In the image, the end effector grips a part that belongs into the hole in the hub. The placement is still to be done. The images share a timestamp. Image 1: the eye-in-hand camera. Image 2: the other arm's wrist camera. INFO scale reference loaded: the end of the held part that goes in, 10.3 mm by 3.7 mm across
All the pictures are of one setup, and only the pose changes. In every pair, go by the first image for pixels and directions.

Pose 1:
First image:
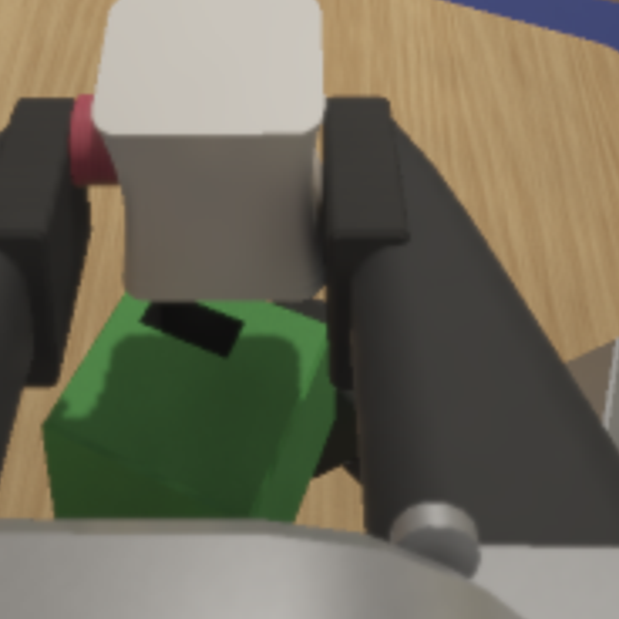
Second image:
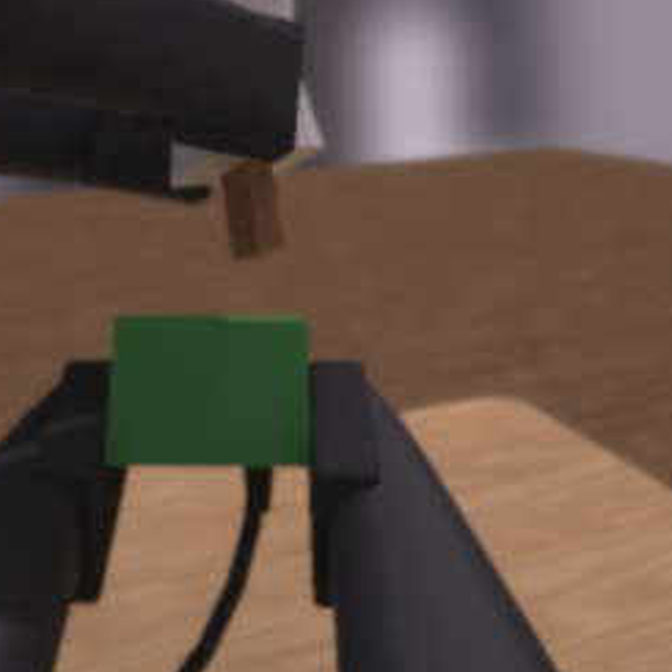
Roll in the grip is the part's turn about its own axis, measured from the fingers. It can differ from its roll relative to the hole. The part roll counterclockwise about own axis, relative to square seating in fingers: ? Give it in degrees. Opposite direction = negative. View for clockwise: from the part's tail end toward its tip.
0
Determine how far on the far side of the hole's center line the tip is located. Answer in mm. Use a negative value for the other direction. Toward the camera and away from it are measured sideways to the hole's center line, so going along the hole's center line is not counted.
-2.7
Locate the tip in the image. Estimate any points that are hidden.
(232, 286)
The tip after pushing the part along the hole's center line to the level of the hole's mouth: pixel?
(234, 339)

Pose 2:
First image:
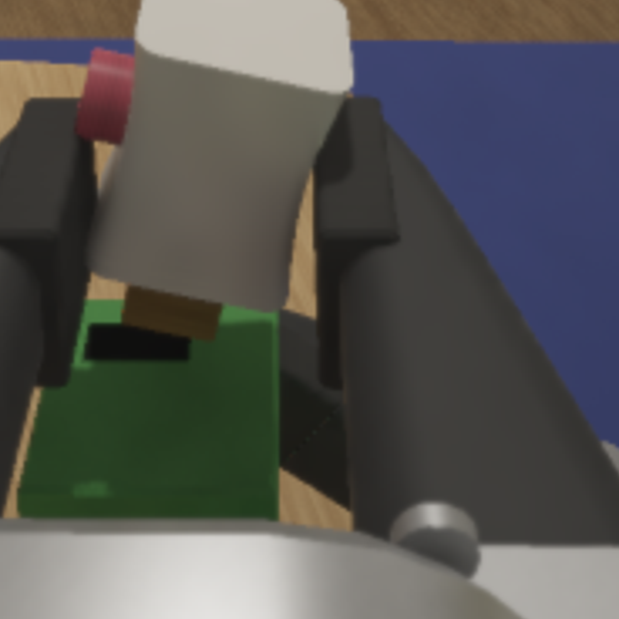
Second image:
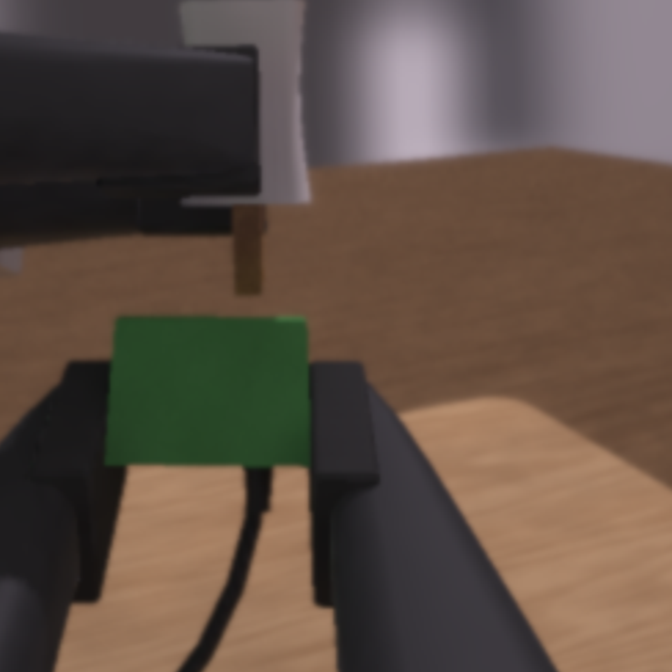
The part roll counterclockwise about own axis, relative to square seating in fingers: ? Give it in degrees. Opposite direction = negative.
0
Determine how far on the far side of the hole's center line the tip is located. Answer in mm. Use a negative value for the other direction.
-1.7
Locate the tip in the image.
(168, 319)
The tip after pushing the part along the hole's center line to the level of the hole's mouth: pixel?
(169, 350)
